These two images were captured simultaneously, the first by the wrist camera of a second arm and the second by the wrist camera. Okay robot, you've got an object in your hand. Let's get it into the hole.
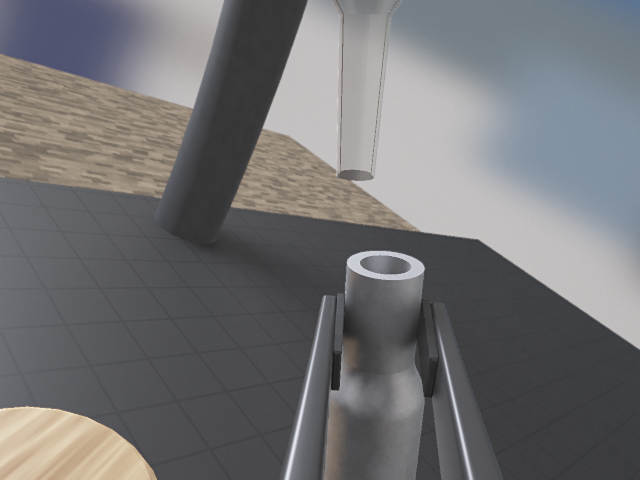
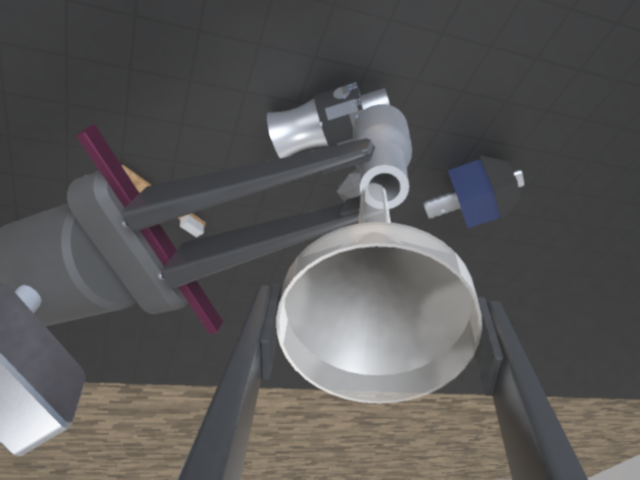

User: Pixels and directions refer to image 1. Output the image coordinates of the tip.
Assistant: (355, 176)
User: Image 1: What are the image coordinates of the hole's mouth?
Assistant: (385, 264)
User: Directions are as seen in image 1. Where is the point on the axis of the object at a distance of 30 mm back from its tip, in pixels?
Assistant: (363, 46)
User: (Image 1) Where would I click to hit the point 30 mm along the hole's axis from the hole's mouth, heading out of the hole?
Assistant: (395, 149)
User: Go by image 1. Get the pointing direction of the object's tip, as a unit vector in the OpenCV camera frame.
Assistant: [-0.04, 0.94, 0.33]
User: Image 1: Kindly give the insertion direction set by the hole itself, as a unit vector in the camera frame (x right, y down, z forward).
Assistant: [-0.04, 0.94, 0.33]
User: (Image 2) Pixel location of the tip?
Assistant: (373, 194)
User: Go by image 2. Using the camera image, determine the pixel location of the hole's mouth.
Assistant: (384, 187)
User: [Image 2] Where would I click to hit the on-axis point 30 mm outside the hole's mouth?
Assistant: (386, 222)
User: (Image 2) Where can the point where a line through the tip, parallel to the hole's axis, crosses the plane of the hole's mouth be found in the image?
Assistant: (372, 169)
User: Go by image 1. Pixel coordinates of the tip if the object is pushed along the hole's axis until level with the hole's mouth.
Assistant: (349, 264)
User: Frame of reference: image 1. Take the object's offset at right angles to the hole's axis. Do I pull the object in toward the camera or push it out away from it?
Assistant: Push it out away from the camera, 1.8 mm.
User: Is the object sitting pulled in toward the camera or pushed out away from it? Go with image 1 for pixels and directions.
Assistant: Pulled in toward the camera, 1.8 mm.
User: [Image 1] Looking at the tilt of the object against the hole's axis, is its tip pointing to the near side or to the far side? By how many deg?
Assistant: 0 deg
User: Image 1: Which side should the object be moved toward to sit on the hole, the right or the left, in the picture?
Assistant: right
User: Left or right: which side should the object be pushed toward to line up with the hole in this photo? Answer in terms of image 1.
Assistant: right
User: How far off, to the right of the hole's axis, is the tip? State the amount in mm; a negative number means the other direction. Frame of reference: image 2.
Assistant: -4.3
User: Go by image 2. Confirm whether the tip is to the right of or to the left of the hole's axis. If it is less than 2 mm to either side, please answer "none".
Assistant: Left
